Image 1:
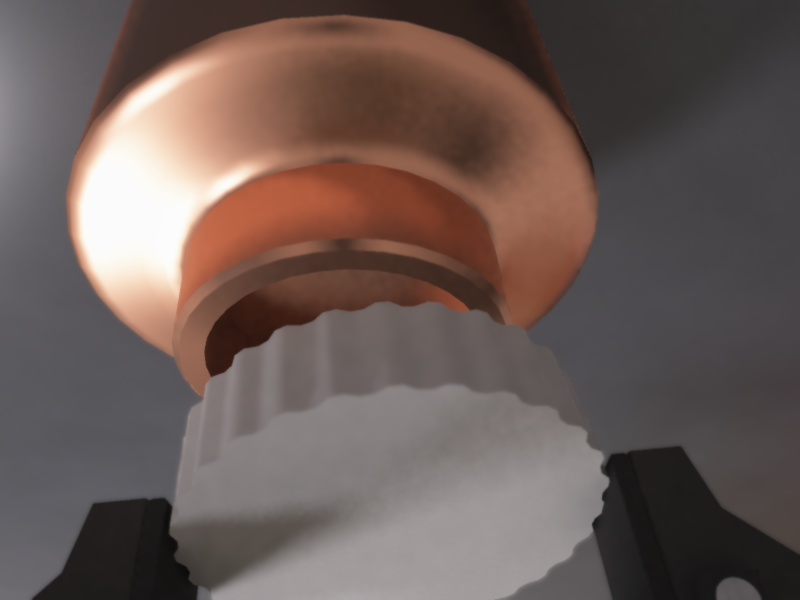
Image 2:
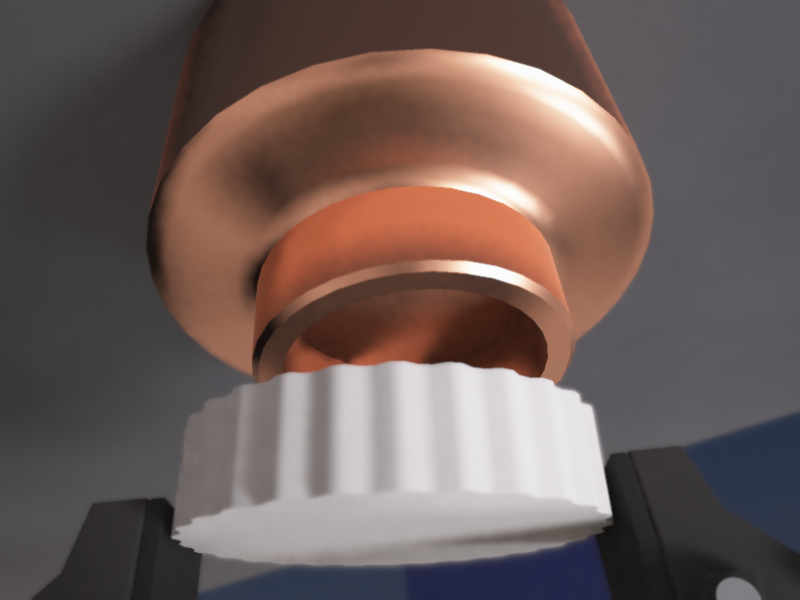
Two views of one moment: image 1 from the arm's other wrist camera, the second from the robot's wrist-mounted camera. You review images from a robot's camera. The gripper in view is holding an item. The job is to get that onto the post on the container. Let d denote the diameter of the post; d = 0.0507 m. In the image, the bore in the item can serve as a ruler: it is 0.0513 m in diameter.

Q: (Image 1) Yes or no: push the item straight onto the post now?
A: No. Swing the item's back end 2.5° left and 10.5° away from the camera, pivoting on its leading end. Move the item 4.9 mm left and 3.7 mm towards the camera. Then guide it straight on.
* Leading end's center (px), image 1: [385, 449]
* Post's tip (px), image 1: [347, 361]
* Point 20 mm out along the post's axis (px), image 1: [352, 487]
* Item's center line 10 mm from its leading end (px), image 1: [393, 510]
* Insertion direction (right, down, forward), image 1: [-0.08, -0.77, 0.63]
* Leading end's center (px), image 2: [391, 440]
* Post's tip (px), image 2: [416, 374]
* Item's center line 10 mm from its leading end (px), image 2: [393, 513]
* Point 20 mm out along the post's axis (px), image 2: [430, 496]
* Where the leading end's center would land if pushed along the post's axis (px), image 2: [385, 363]
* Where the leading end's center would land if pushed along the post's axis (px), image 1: [379, 372]

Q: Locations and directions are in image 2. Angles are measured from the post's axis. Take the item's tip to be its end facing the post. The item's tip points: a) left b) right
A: b

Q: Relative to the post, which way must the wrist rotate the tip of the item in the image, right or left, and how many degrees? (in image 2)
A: Left, 3.2 degrees
